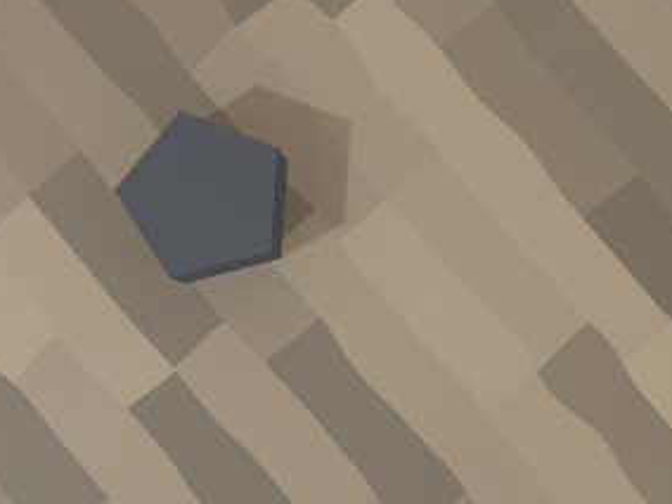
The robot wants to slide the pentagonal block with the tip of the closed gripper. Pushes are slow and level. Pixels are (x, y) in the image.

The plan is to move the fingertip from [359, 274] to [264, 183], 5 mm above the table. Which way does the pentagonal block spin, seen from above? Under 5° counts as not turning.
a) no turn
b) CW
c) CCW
c
